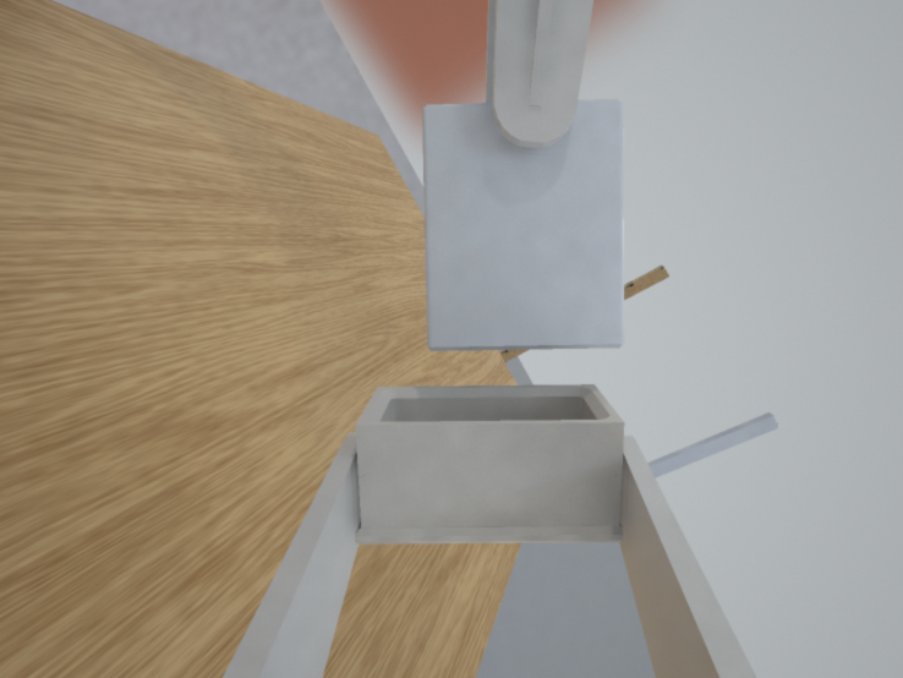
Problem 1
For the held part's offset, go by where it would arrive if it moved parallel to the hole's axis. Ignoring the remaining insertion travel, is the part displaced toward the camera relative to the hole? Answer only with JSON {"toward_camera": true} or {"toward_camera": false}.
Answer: {"toward_camera": false}

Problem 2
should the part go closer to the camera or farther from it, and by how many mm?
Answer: closer to the camera, 17.6 mm

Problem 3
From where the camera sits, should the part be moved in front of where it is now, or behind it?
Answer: in front

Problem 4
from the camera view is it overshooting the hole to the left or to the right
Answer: to the right

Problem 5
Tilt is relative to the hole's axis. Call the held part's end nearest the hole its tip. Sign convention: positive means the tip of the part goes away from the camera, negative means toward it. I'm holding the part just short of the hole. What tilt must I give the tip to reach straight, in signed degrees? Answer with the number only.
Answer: 10

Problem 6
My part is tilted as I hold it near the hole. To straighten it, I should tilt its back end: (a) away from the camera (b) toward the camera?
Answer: b
